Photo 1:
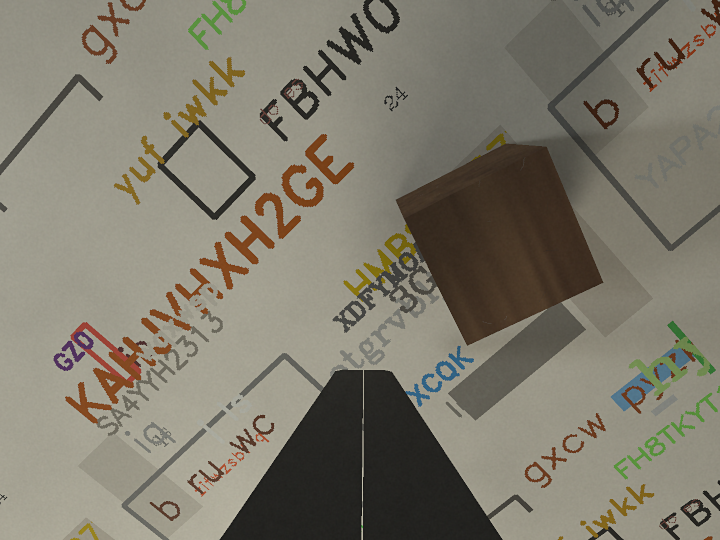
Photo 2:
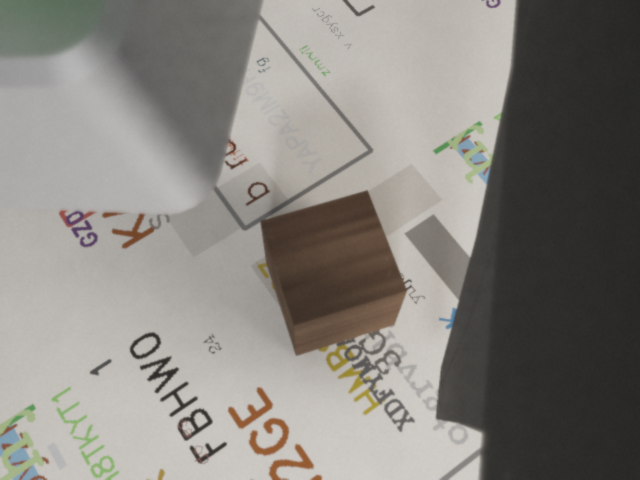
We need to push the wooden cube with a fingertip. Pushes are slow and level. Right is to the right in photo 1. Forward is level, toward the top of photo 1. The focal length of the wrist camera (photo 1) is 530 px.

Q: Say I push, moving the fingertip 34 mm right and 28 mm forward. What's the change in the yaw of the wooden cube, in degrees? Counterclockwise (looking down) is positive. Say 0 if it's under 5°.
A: 47

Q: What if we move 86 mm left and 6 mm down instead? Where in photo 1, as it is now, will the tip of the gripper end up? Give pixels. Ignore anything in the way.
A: (22, 364)

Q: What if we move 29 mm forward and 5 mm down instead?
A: (363, 255)
